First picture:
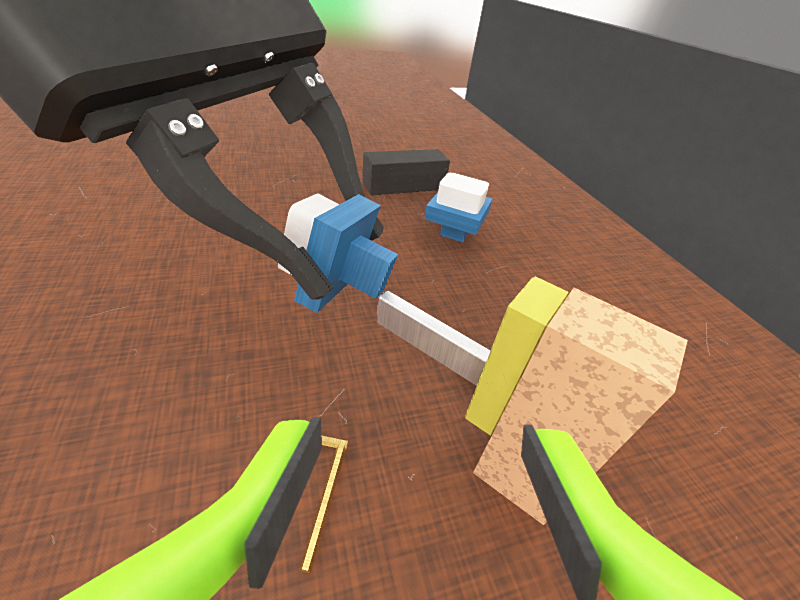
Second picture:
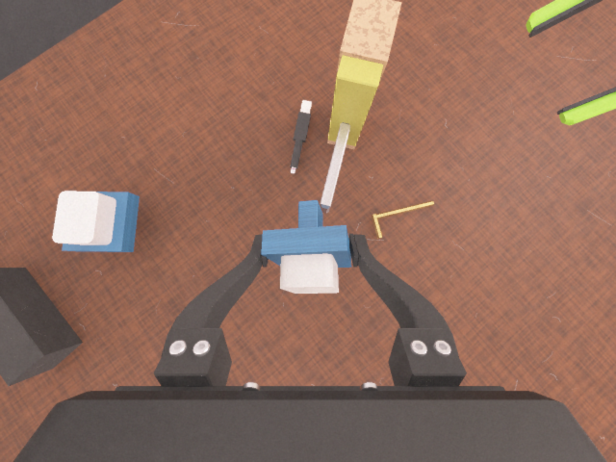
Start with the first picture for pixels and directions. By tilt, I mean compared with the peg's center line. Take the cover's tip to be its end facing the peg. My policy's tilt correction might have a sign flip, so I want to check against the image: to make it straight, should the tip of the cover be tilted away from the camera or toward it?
The tip should be tilted toward the camera.

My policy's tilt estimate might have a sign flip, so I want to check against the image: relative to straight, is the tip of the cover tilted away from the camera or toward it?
The tip is tilted away from the camera.

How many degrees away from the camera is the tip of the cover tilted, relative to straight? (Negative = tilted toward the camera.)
17.8°

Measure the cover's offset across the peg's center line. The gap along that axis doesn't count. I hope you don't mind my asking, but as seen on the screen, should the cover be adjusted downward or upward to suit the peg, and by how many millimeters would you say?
Downward, 14 mm

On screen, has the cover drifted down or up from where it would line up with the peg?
Up

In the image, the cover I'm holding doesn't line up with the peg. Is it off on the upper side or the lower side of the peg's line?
upper
